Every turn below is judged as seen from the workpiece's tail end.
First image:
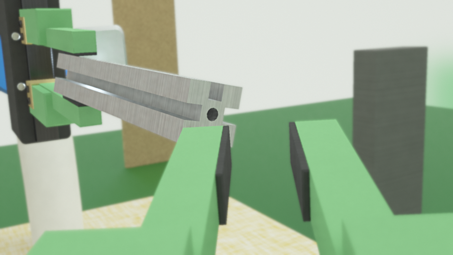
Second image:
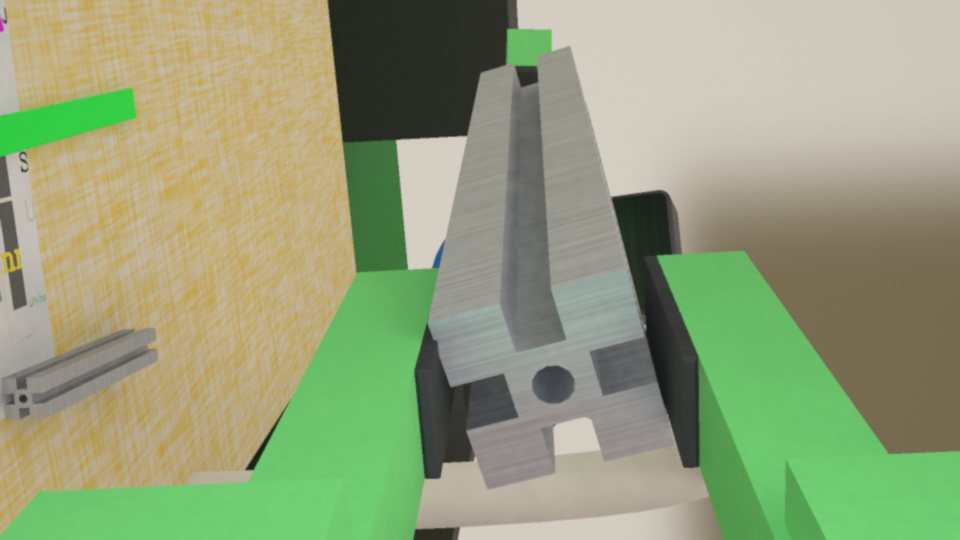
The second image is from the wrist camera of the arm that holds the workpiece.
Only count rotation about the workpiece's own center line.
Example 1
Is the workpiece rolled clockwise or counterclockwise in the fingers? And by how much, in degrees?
Counterclockwise, 13 deg
